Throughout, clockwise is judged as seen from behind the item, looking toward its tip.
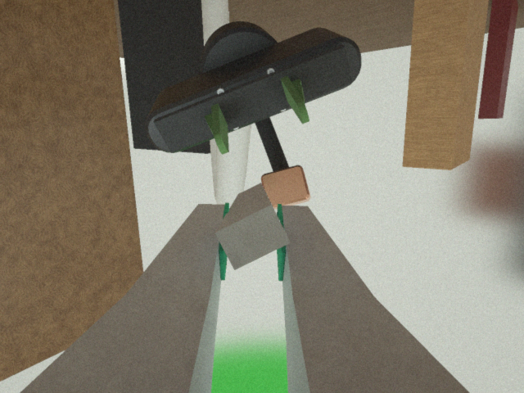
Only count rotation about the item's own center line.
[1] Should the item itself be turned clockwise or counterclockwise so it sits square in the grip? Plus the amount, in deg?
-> Clockwise, 27.6°

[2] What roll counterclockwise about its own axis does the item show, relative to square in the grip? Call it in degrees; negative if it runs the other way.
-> 27.6
